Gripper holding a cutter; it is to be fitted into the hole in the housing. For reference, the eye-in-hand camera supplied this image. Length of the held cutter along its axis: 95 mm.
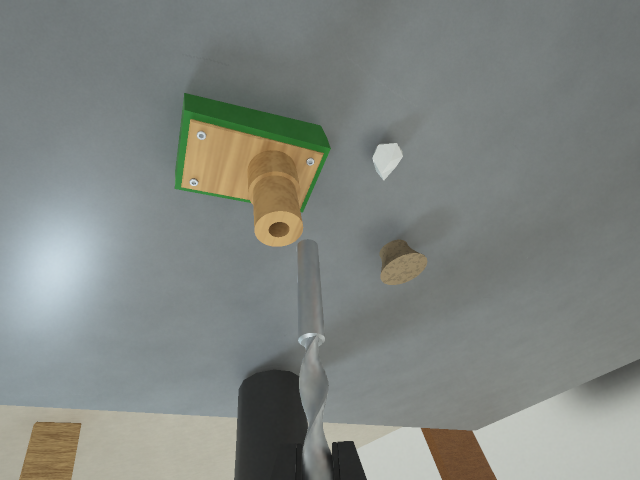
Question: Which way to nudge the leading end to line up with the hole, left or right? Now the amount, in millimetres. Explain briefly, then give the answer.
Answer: Leading end at (307,245), hole at (279,229)
Gap along the axis ≈ 10.9 mm
Pushed straight in, it lands at (303,226)
Its miss has a component of 24.8 px right
Scale that way ≈ 2.38 px/mm
Offset = 24.8 / 2.38 = 10.4 mm
Answer: Left, 10.4 mm

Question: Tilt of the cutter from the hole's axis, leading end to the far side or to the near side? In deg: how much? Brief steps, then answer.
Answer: If it were straight, the cutter would be seen about 47° from end-on
It's seen about 45° from end-on
Its tail end leans 47 - 45 = 2° to the near side, so its leading end points to the far side
Answer: Far side, 2 deg

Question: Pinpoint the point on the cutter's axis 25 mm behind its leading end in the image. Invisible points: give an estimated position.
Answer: (309,295)

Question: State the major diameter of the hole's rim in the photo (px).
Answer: 21 px

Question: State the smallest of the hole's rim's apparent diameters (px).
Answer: 15 px

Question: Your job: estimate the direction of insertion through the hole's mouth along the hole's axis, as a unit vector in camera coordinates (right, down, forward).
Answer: [-0.16, -0.70, 0.69]

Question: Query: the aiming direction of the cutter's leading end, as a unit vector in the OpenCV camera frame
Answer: [-0.06, -0.70, 0.71]
